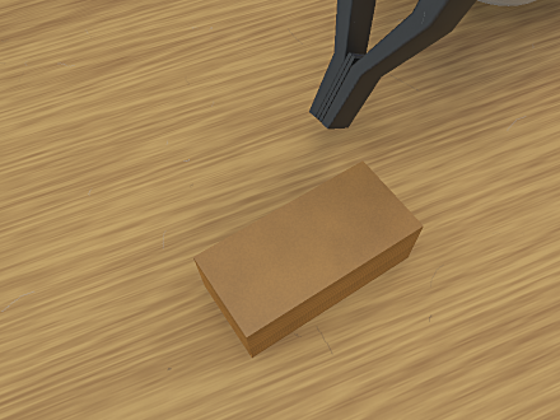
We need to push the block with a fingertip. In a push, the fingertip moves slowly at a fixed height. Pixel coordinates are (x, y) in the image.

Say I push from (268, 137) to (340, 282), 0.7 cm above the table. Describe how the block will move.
It slides, and turns clockwise by about 40° (seen from above).
